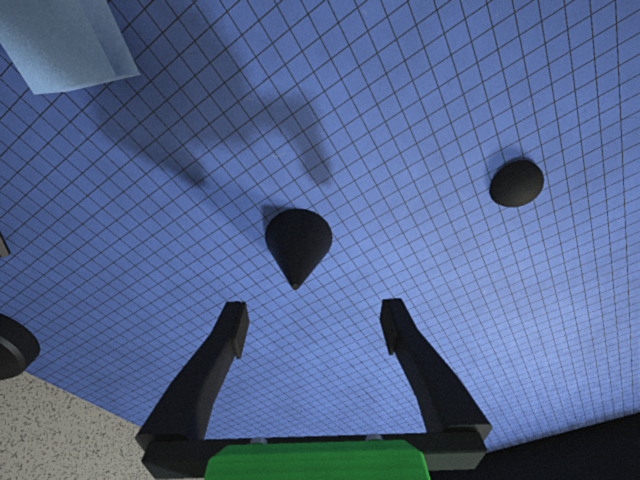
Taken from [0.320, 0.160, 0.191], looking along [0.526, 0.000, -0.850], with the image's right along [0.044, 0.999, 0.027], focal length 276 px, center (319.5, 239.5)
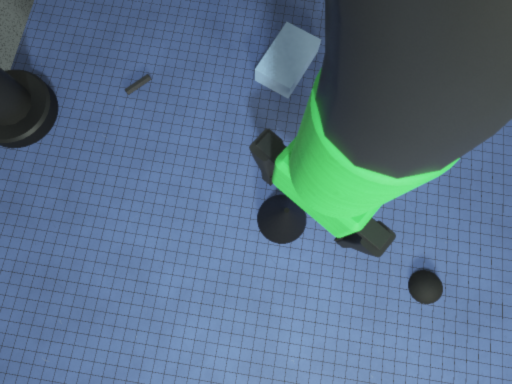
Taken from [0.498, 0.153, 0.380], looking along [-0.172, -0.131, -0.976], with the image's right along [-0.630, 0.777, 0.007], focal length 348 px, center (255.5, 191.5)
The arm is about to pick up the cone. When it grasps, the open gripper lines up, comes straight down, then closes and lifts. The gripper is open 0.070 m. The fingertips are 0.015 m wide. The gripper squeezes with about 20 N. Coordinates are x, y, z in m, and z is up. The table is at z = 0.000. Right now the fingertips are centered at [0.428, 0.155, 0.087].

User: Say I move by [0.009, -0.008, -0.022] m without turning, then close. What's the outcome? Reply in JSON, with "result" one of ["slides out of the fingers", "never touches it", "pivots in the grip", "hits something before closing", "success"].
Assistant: {"result": "never touches it"}

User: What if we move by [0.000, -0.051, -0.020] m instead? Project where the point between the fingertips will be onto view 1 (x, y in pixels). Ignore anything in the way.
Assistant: [228, 289]

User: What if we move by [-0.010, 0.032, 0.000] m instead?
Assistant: [375, 292]

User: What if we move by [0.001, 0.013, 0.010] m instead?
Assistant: [340, 324]

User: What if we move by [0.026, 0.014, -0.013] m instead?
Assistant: [340, 324]
